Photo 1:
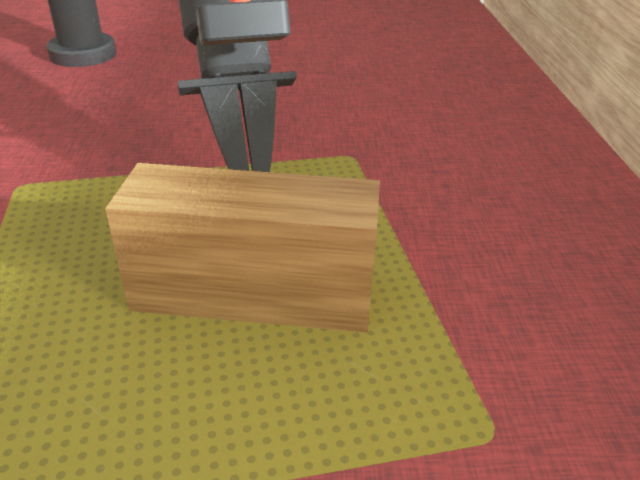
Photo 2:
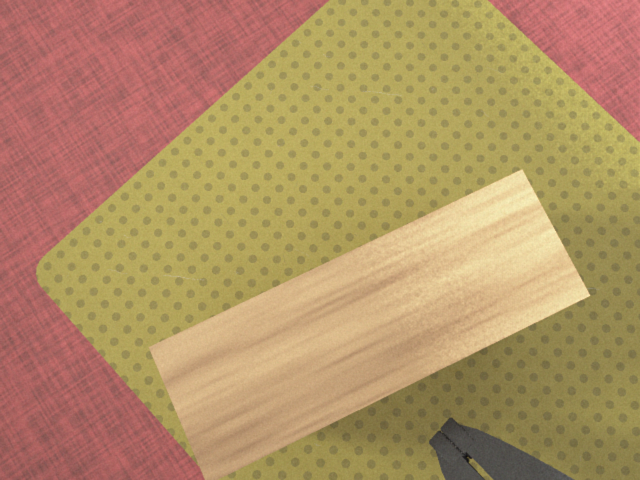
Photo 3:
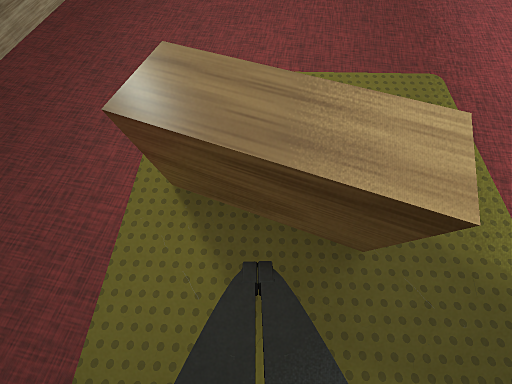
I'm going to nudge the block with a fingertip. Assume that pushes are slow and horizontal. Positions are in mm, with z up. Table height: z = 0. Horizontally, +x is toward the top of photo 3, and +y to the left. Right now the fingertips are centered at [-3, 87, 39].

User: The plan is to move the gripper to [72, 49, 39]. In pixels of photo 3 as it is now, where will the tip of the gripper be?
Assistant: [308, 159]

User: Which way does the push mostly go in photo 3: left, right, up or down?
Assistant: up

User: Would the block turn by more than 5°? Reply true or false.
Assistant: true
